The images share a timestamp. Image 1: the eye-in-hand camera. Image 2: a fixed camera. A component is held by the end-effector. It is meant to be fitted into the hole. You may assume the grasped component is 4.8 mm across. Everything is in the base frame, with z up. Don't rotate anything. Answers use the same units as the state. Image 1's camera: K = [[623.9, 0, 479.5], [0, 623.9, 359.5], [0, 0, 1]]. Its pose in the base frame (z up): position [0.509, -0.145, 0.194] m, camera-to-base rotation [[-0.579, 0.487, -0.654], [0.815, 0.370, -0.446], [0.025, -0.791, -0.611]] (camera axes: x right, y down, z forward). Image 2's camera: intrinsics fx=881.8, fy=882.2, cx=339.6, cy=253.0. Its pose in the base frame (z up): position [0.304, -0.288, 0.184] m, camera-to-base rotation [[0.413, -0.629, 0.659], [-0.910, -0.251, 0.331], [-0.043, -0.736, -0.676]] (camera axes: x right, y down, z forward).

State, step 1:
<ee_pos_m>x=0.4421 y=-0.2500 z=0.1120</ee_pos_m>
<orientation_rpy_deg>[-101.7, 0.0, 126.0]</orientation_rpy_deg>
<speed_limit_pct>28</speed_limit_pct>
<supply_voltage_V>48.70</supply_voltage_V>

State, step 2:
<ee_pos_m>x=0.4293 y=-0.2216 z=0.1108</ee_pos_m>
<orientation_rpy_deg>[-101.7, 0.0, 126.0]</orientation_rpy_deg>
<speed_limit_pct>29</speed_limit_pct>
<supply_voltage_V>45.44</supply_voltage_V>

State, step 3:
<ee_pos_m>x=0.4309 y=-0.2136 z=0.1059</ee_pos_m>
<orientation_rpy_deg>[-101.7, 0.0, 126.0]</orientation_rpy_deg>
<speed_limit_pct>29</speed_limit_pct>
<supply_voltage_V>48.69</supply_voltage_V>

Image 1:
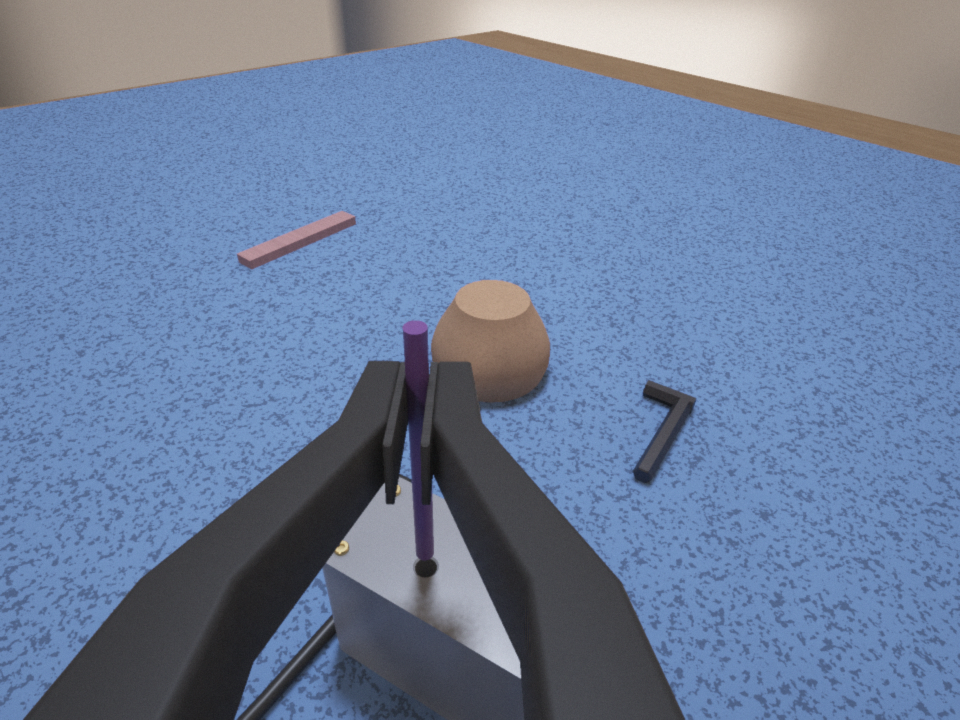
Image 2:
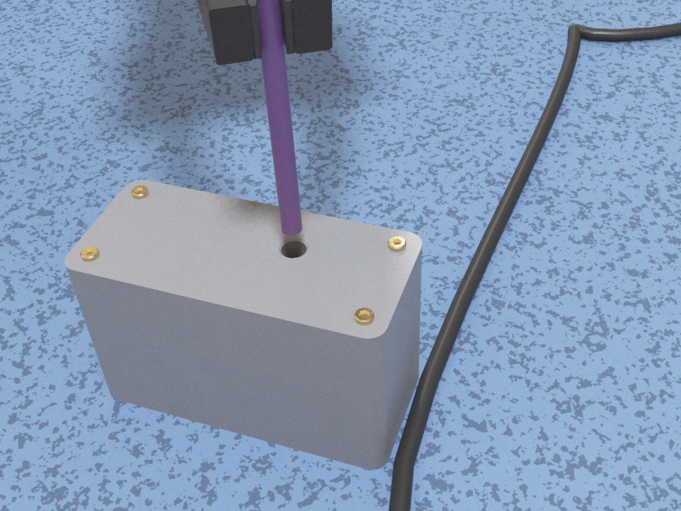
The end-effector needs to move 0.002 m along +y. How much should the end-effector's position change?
x=0.0000 y=0.0020 z=0.0000

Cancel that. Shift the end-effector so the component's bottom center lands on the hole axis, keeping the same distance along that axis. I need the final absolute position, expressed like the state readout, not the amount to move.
x=0.4310 y=-0.2134 z=0.1059

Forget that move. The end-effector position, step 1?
x=0.4421 y=-0.2500 z=0.1120
